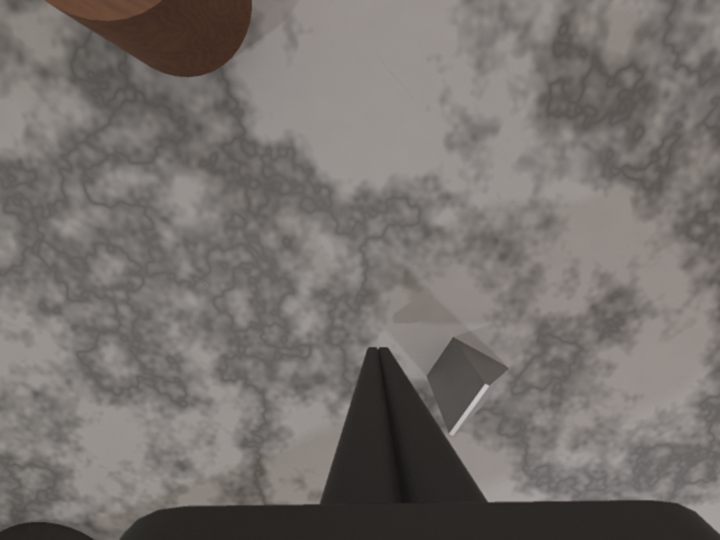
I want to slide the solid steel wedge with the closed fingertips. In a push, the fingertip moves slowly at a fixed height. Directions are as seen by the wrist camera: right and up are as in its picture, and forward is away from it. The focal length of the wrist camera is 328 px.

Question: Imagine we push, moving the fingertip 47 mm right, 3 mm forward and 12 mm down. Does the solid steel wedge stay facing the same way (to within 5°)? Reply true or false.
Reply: false

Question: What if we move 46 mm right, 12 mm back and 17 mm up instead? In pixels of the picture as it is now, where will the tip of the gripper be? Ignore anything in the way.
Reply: (486, 319)

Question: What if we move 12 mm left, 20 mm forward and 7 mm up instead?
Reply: (353, 329)
